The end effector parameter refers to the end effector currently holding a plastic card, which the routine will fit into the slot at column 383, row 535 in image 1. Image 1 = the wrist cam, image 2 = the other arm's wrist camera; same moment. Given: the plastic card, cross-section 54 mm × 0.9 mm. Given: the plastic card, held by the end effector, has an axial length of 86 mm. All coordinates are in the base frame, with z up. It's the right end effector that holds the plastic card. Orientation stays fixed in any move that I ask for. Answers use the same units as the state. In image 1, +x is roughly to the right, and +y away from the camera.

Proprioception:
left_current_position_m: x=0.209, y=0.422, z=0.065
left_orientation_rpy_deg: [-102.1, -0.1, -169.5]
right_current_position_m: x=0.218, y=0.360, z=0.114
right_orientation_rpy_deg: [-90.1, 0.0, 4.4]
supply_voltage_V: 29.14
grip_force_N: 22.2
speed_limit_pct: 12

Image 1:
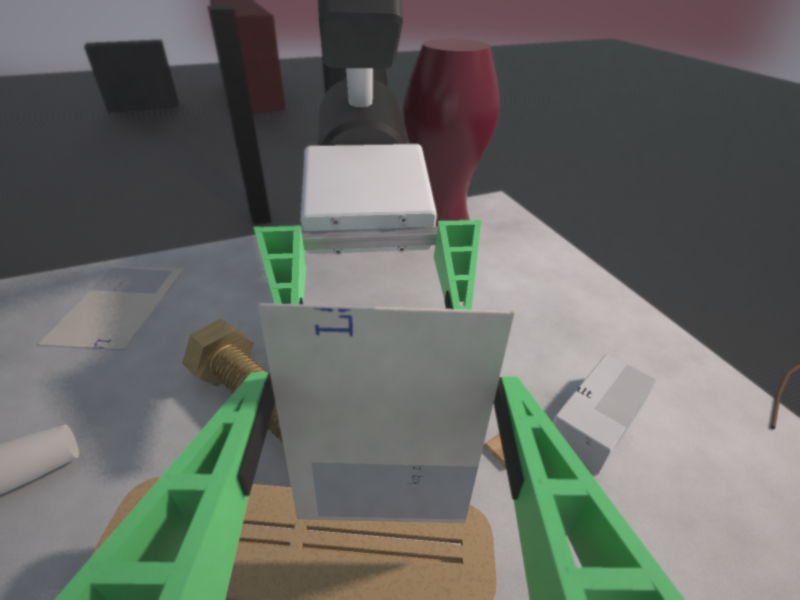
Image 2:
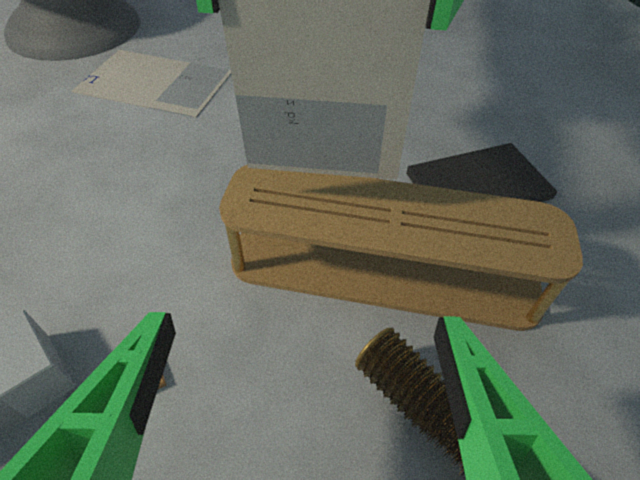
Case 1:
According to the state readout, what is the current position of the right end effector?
x=0.218, y=0.360, z=0.114
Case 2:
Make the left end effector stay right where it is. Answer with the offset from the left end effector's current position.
x=0.000, y=0.000, z=0.000
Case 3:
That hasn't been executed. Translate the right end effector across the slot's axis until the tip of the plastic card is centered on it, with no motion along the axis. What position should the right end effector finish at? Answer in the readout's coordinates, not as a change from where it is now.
x=0.218, y=0.363, z=0.114
